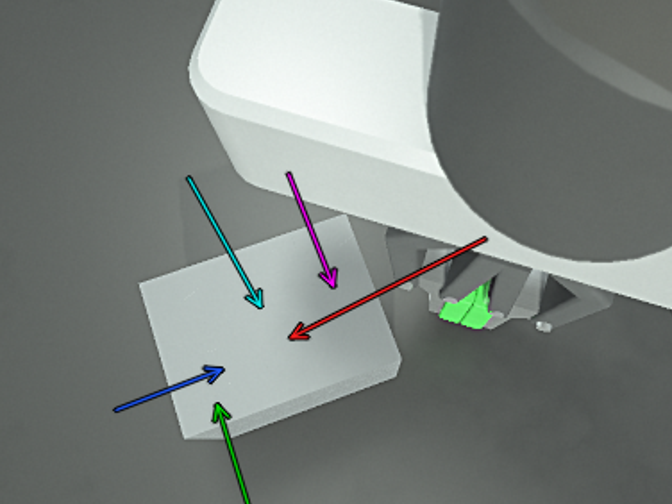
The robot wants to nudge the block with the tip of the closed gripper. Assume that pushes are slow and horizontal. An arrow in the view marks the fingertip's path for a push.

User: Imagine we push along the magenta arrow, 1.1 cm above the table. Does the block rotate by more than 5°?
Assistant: Yes.
